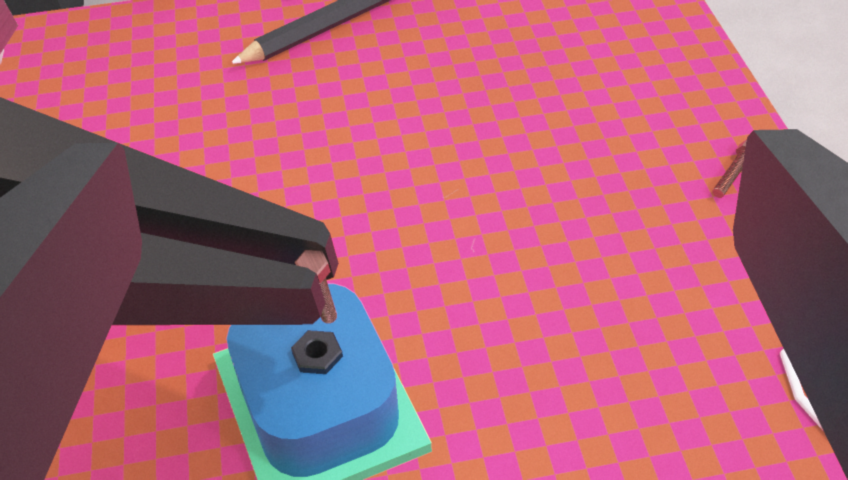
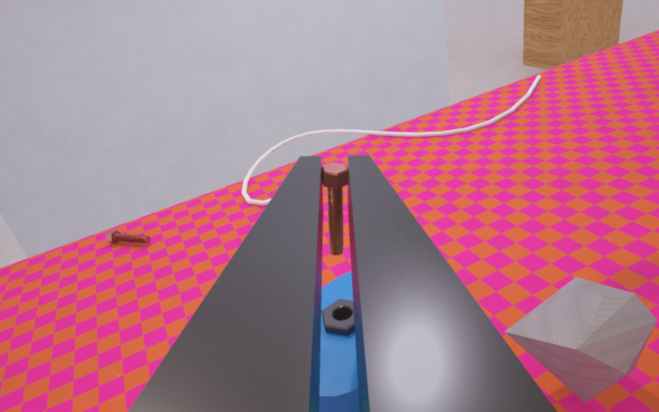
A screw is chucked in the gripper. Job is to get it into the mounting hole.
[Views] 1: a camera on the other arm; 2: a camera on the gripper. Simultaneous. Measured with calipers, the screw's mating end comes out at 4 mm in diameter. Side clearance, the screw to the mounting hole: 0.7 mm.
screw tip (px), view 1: (329,316)
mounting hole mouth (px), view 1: (316,348)
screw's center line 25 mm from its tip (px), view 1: (311,262)
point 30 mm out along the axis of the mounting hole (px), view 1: (301,272)
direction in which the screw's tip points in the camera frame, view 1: [0.07, 0.53, 0.84]
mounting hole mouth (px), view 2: (342,312)
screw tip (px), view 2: (336,251)
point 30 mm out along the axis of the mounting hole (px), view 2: (321,223)
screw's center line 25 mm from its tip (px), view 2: (334,168)
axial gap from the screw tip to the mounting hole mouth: 16.7 mm
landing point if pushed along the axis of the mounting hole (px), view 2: (346,298)
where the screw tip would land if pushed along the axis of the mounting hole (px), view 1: (336,357)
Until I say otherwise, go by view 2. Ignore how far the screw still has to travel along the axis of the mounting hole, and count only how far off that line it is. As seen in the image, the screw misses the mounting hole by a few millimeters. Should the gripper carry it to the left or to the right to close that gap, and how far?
To the left, 2.1 mm
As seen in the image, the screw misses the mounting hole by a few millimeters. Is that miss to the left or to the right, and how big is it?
To the right, 2.1 mm
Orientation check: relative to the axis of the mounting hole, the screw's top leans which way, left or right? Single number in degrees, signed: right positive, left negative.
9
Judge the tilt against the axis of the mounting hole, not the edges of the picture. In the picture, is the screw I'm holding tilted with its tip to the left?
Yes
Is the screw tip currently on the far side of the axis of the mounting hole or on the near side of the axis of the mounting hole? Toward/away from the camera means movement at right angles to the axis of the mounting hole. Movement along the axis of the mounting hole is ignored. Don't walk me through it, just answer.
far side
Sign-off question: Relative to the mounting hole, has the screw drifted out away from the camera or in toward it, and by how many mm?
Out away from the camera, 5.5 mm
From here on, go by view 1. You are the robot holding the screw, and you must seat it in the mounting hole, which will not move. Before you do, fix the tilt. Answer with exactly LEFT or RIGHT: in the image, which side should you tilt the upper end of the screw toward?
RIGHT
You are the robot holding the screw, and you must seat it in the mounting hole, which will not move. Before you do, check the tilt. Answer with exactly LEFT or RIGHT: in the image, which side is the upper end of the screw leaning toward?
LEFT
